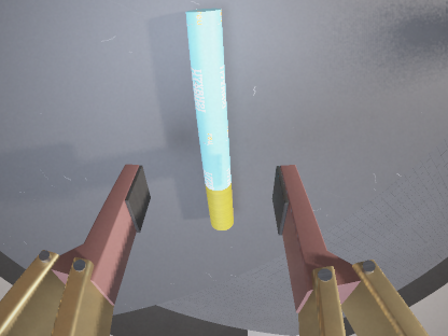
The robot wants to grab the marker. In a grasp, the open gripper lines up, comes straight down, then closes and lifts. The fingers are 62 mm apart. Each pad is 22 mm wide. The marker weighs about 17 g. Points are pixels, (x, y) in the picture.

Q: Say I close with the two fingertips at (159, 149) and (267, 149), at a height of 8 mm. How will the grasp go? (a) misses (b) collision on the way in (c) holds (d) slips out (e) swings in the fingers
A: c
